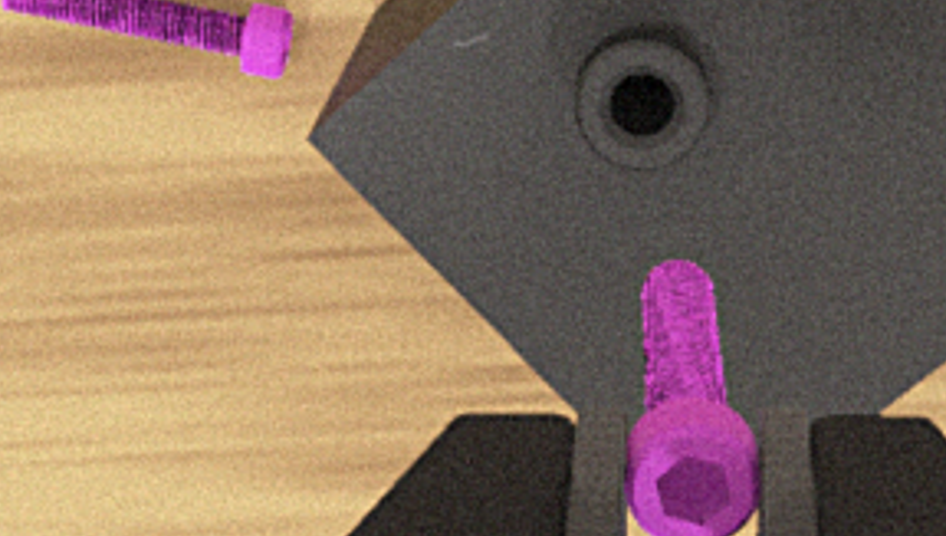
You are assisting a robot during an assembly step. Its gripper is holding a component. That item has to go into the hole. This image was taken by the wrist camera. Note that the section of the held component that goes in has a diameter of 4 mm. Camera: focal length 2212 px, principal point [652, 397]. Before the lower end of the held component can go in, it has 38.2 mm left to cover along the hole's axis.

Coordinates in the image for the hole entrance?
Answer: [641, 108]
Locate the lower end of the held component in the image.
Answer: [677, 292]
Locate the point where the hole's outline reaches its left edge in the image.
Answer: [609, 106]
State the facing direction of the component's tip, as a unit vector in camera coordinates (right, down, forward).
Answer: [-0.02, -0.40, 0.91]
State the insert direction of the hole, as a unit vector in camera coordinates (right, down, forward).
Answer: [0.02, -0.41, 0.91]
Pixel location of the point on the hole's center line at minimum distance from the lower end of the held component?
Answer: [626, 308]
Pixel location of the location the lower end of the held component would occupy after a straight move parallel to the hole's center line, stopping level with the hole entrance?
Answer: [681, 95]
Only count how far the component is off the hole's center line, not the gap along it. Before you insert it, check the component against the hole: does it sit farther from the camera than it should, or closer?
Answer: Closer
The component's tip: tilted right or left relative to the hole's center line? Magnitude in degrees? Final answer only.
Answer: 2° left
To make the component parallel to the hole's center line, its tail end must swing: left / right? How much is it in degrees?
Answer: 2° left
